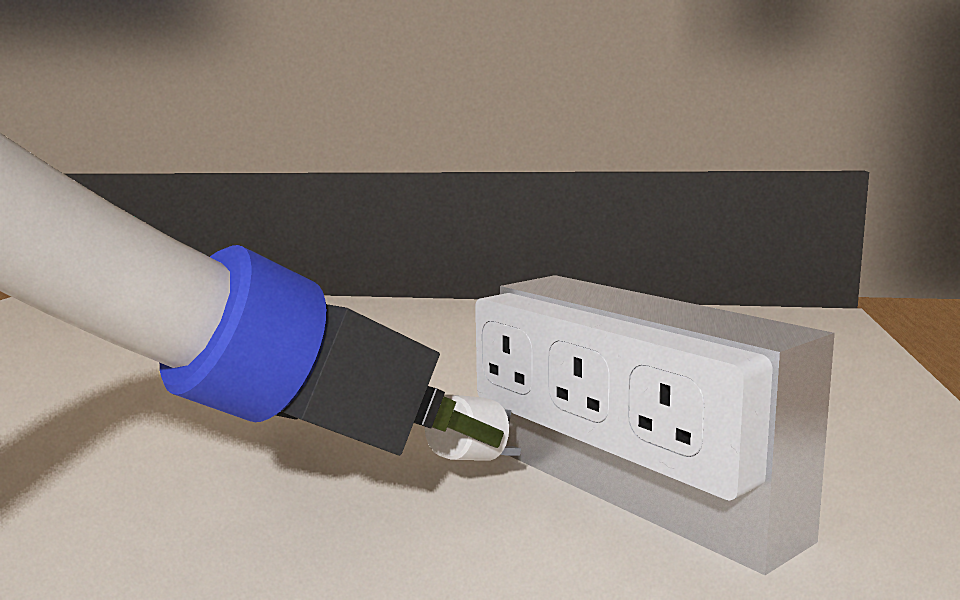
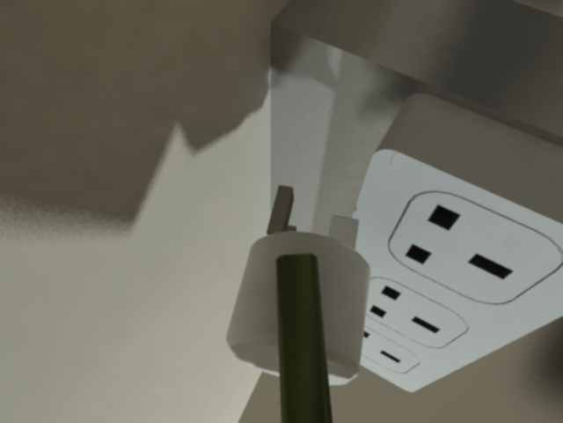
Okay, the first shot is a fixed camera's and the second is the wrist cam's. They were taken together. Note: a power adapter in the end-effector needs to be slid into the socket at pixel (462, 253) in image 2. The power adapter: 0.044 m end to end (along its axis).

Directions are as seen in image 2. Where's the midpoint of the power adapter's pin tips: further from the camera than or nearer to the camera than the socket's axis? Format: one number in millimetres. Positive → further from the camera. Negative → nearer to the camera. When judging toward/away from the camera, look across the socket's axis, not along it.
6

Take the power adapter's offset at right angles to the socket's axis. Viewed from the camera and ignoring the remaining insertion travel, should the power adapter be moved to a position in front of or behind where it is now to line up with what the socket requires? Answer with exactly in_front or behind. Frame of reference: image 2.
in_front

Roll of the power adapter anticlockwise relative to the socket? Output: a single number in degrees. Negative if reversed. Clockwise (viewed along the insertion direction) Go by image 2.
5

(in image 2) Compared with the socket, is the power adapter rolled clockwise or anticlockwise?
Anticlockwise

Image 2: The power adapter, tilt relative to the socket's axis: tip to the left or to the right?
Left

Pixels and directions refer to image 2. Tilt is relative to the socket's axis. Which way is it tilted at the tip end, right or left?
left
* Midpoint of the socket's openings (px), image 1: (506, 357)
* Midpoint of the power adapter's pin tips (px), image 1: (506, 429)
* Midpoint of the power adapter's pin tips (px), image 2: (320, 216)
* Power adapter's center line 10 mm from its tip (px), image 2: (314, 245)
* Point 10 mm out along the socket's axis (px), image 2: (450, 283)
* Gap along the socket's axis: 6 mm
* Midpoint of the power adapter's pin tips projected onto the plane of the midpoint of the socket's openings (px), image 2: (329, 201)
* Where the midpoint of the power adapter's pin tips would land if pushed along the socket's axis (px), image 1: (514, 427)

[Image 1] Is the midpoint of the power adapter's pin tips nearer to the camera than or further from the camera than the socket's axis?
Further

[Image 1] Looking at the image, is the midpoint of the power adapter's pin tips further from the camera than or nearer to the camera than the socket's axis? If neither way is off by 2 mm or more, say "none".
Further

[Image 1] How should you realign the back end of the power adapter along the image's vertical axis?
Tilt it down

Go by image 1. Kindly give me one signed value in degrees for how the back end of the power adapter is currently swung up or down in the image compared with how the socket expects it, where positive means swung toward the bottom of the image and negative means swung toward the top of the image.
-16°
